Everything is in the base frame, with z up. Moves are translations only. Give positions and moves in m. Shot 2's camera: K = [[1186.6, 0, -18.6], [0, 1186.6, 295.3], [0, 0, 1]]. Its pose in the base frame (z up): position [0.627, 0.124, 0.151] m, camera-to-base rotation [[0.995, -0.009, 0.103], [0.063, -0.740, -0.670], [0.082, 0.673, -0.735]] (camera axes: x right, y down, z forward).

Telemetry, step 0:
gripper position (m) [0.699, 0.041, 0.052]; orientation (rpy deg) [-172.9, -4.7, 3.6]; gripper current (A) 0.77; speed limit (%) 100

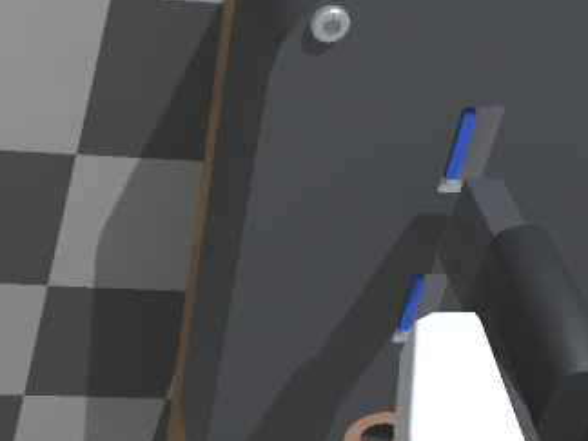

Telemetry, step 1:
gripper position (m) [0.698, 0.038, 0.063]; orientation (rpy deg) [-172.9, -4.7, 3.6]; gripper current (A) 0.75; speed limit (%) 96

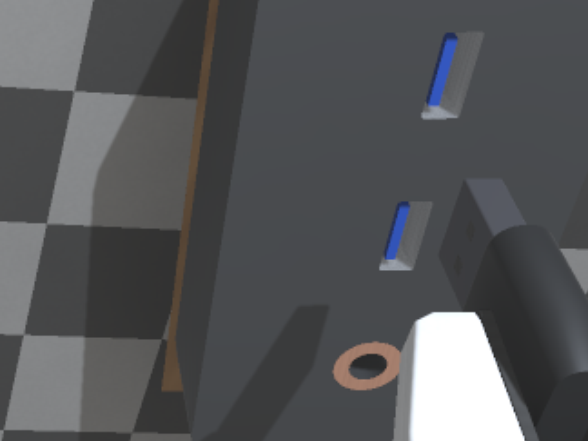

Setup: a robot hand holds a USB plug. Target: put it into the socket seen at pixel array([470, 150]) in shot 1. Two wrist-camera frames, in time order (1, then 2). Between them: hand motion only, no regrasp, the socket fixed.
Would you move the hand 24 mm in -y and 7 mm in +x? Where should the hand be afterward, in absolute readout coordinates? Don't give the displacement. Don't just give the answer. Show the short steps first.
Now at [0.698, 0.038, 0.063]
Move by [0.007, -0.024, 0.000]
x: 0.698 + 0.007 = 0.705
y: 0.038 - 0.024 = 0.014
z: 0.063 + 0.000 = 0.063
Answer: [0.705, 0.014, 0.063]

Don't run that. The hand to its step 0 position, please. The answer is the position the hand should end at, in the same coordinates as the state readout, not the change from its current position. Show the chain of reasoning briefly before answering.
Now at [0.698, 0.038, 0.063]
Move by [0.001, 0.003, -0.011]
x: 0.698 + 0.001 = 0.699
y: 0.038 + 0.003 = 0.041
z: 0.063 - 0.011 = 0.052
Answer: [0.699, 0.041, 0.052]
